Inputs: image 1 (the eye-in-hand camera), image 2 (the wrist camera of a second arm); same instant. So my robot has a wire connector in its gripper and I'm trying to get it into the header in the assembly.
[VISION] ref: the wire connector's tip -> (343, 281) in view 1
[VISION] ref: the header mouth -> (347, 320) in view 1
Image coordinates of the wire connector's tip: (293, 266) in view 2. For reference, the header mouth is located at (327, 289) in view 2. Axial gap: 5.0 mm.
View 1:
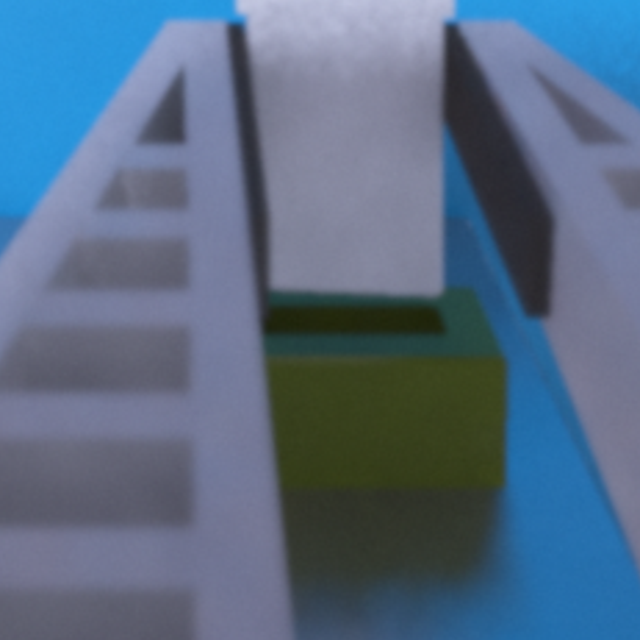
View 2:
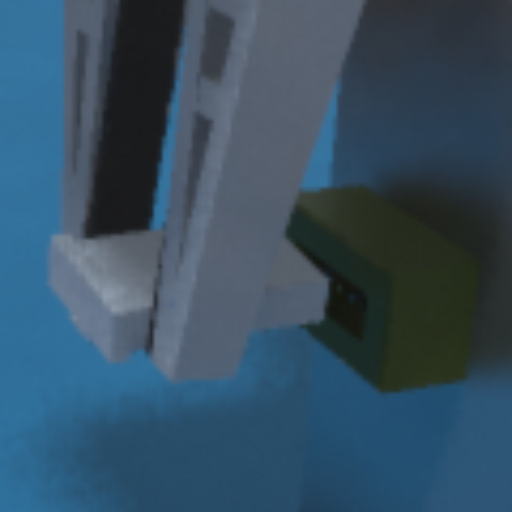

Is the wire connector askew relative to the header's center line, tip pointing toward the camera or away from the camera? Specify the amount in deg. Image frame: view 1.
Toward, 1°

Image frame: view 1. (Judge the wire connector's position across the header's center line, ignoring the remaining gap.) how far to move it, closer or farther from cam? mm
farther, 3.7 mm

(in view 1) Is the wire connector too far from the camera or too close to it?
Too close to the camera, by 3.7 mm.

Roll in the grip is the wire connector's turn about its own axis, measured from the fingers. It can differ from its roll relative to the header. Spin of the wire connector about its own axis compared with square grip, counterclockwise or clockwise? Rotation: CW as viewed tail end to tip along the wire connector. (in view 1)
Clockwise

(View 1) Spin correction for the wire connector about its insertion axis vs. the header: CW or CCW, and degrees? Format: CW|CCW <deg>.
CCW 6

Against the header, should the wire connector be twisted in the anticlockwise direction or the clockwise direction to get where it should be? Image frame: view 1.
anticlockwise
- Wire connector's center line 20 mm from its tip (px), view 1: (344, 38)
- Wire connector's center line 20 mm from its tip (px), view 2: (120, 292)
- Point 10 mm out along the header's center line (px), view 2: (244, 300)
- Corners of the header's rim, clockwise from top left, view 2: (293, 238), (367, 294), (362, 343), (289, 285)
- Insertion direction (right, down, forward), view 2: [0.91, -0.08, 0.42]
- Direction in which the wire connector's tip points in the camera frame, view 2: [0.91, -0.10, 0.41]
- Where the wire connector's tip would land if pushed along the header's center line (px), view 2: (333, 261)
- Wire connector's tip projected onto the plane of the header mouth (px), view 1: (342, 340)
